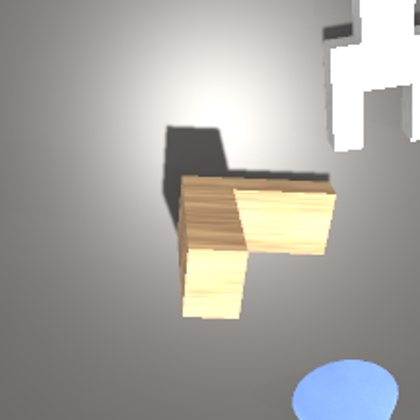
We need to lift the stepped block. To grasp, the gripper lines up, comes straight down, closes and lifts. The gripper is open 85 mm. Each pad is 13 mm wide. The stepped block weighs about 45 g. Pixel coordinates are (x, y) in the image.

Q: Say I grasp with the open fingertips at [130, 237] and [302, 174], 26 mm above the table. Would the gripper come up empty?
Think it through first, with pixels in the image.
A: Way in: clear.
The fingers overlap it by 36 mm from their tips.
Width at the pads: 27 mm
Once gripped, the pads press on it about 15° from head-on.
Weight: about 45 g
Center of mass: [228, 234], 19 mm horizontally from the middle of where it's gripped
The pads can hold that.
Answer: No
